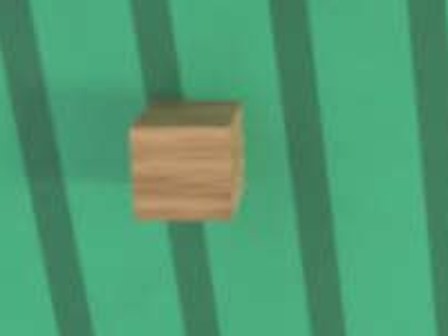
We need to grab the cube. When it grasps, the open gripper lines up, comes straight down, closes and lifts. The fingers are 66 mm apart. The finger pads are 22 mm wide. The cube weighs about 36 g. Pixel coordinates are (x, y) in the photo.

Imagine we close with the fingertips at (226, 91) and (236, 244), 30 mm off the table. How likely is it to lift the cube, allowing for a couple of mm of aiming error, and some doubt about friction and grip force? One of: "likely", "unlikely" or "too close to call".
likely
